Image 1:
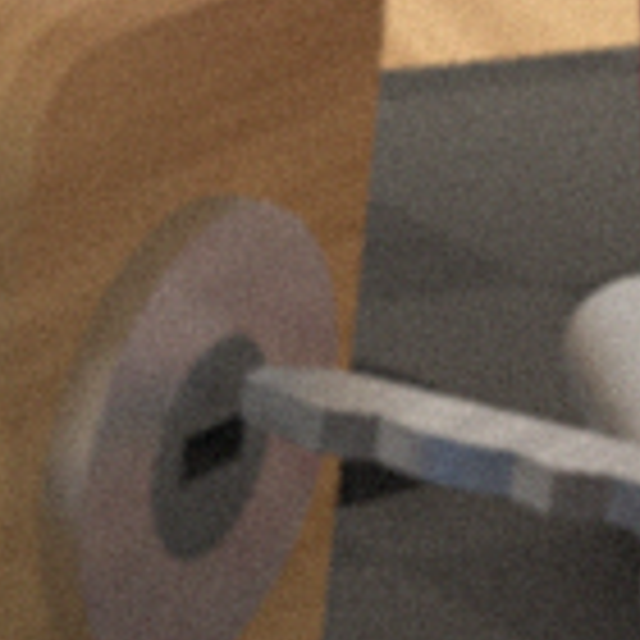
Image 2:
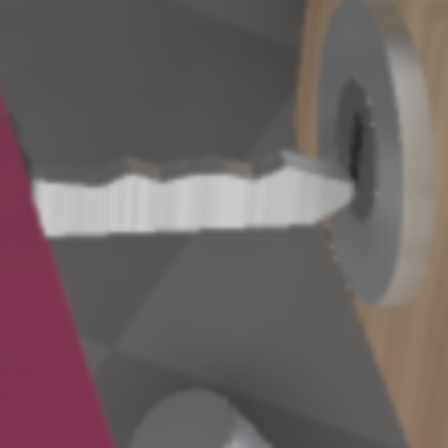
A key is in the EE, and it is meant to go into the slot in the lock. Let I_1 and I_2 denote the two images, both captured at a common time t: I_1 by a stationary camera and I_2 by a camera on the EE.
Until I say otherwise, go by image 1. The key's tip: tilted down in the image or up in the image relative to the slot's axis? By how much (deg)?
1 deg down
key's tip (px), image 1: (252, 393)
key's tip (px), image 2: (347, 183)
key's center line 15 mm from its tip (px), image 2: (167, 192)
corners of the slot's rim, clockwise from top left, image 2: (356, 108), (365, 127), (356, 190), (348, 171)
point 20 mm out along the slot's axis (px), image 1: (564, 545)
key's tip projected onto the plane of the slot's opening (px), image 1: (229, 386)
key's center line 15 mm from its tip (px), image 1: (517, 461)
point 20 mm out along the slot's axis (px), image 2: (120, 158)
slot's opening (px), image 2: (356, 150)
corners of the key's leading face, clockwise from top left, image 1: (245, 375), (263, 366), (259, 410), (241, 419)
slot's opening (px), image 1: (212, 448)
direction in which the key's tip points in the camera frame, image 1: [-0.76, -0.23, 0.61]
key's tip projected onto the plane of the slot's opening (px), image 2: (364, 183)
